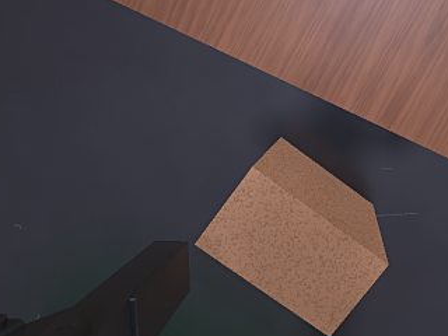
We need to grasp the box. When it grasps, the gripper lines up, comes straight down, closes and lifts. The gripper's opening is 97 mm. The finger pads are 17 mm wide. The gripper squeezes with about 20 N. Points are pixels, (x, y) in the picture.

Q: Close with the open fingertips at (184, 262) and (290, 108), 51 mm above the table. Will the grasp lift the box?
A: Yes.
